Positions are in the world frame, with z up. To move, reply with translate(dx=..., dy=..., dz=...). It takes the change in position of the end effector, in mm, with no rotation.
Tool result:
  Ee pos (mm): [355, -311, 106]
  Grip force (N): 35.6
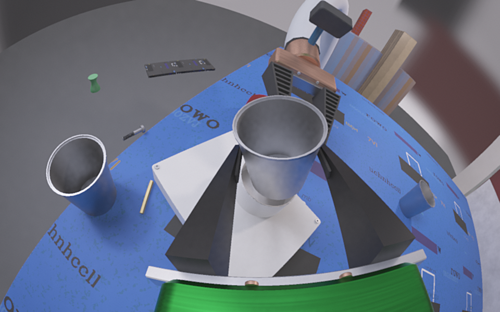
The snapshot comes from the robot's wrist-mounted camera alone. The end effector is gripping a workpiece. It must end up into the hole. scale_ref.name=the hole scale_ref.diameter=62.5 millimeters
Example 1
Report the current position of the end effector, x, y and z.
[355, -311, 106]
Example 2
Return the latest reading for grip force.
35.6 N
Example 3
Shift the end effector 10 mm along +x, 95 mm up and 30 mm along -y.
translate(dx=10, dy=-30, dz=95)
